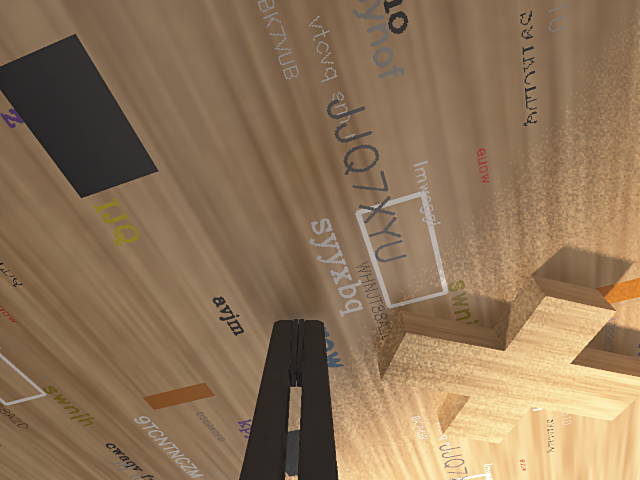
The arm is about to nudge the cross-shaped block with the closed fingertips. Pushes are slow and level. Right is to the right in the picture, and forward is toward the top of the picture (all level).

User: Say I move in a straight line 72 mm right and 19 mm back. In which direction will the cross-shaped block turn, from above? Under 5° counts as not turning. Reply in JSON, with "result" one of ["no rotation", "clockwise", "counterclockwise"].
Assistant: {"result": "no rotation"}

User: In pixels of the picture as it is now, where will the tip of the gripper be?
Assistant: (485, 360)
